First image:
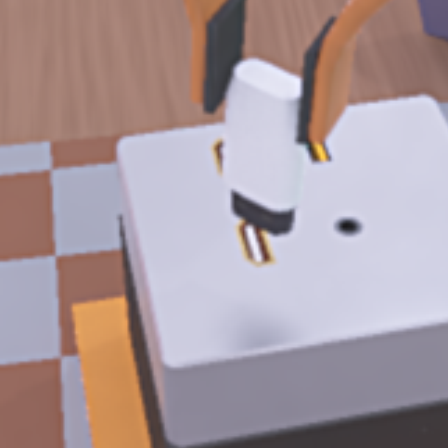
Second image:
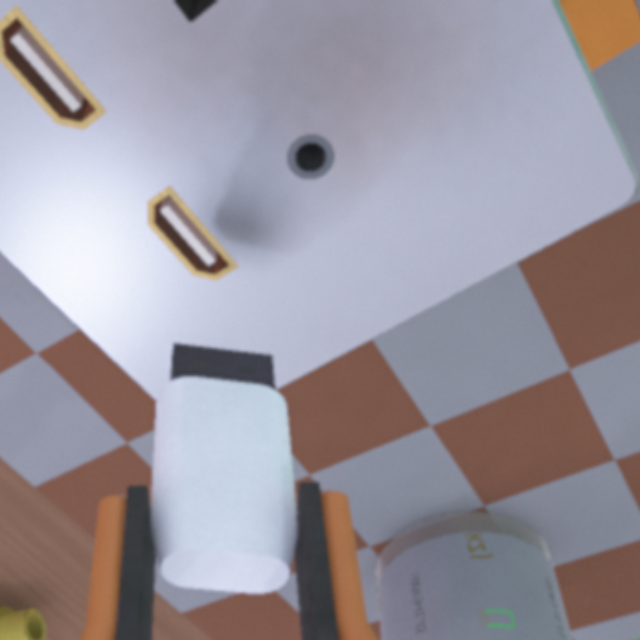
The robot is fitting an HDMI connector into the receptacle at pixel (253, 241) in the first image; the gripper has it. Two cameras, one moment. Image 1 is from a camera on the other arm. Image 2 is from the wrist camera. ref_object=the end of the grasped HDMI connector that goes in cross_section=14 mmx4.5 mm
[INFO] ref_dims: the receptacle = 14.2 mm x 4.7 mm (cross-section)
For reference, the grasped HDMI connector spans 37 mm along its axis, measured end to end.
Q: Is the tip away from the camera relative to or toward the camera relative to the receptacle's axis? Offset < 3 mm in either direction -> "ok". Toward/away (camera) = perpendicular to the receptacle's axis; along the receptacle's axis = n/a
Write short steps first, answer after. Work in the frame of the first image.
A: The first image: tip at [259, 220], receptacle at [253, 241]
The second image: tip at [220, 359], receptacle at [187, 239]
Let g be the gap along the axis, d the offset away from the first image's camera, and s the offset to the right in the first image
s ≈ 1.1 mm
In the first image it looks 4.2 mm out along the axis: 0.73 g + 0.68 d = 4.2
In the second image it looks 15.5 mm out along the axis: 0.52 g - 0.7 d - 0.49 s = 15.5
Solving: g = 16.0 mm, d = -11.0 mm
Final answer: Toward

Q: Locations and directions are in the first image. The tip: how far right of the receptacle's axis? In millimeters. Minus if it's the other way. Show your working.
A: Tip at [259, 220], receptacle at [253, 241]
Gap along the axis ≈ 16.0 mm
Pushed straight in, it lands at [259, 276]
Its miss has a component of 5.2 px right
Scale that way ≈ 4.65 px/mm
Offset = 5.2 / 4.65 = 1.1 mm
Final answer: 1.1

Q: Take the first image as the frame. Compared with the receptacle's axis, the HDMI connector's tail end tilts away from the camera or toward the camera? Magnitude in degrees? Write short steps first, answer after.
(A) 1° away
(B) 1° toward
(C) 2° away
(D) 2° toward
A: If it were straight, the HDMI connector would be seen about 48° from end-on
It's seen about 46° from end-on
Its tail end leans 48 - 46 = 2° toward the camera, so its tip points away from the camera
Final answer: D

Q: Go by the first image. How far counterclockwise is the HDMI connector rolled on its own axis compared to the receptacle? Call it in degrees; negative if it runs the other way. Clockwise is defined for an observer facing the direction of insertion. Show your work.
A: Across its tip, its midline runs from [231, 205] to [287, 235]
Matched to the receptacle, that would run from [251, 196] to [266, 244]
So it's rolled about 43° counterclockwise
Final answer: 43
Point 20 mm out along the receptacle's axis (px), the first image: [253, 170]
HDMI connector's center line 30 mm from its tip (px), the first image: [268, 107]
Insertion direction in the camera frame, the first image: [0.00, 0.82, 0.58]
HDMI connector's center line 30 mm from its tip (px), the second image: [224, 524]
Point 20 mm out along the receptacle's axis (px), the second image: [174, 320]
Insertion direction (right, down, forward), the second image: [0.06, -0.71, 0.70]
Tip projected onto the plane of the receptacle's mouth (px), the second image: [226, 294]
